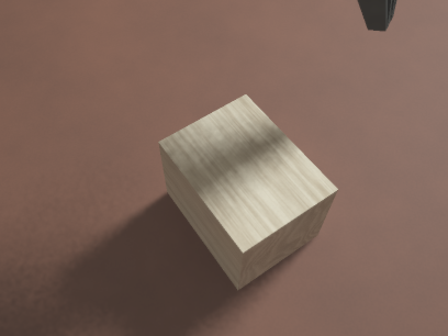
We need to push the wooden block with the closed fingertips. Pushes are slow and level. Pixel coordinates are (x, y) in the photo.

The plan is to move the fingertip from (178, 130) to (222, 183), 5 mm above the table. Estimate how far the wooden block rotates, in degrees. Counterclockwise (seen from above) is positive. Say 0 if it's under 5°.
0
